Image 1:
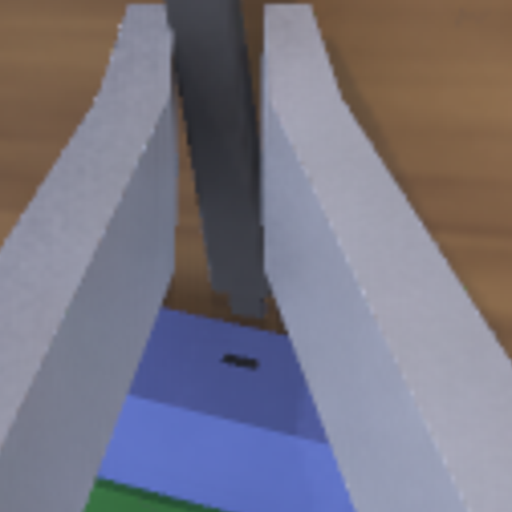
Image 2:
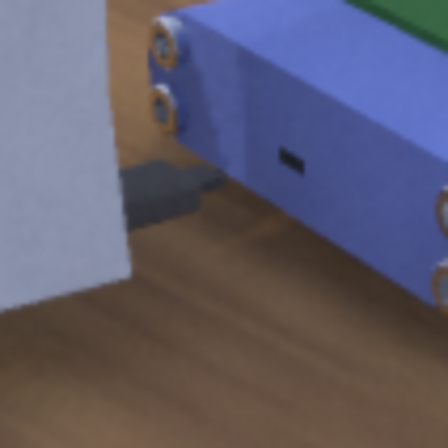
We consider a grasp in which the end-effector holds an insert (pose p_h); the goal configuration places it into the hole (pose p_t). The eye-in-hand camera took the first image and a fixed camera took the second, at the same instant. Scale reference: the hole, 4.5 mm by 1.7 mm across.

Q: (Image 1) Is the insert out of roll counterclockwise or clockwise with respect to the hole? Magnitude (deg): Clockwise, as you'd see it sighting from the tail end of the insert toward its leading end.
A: Hard to tell from this view: probably between 17.0° clockwise and 13.0° counterclockwise. I'd look again from closer, or from another side.

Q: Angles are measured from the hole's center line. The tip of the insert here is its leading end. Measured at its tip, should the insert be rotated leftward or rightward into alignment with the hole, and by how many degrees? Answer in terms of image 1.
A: Leftward, 4.8°

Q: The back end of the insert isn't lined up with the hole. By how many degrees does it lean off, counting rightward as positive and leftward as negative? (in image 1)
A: -4.8°

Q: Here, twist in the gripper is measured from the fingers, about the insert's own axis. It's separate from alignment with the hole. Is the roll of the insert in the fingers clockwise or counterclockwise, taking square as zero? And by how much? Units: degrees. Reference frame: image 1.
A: Hard to tell from this view: somewhere between 38.0° clockwise and 9.0° clockwise. A closer look or another angle would help.

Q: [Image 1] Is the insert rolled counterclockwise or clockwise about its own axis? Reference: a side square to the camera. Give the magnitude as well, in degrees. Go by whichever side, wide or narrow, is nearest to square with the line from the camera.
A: Can't tell exactly from this view: probably between 57.0° clockwise and 17.0° clockwise. I'd look again from closer, or from another side.
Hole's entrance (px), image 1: (240, 361)
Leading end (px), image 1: (249, 313)
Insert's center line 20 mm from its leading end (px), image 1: (229, 179)
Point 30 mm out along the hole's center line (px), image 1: (232, 165)
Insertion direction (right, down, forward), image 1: [0.04, 0.84, 0.54]
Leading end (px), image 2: (214, 174)
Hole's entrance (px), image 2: (291, 160)
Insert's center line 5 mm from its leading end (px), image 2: (173, 186)
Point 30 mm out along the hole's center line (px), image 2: (28, 228)
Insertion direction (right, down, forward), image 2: [0.84, -0.23, 0.50]
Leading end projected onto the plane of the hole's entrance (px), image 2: (283, 156)
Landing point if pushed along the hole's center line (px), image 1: (250, 363)

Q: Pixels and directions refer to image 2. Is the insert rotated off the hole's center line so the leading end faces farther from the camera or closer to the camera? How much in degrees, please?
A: 4.7° farther

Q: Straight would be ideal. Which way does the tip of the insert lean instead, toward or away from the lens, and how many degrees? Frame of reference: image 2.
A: Away from the lens, 4.7°
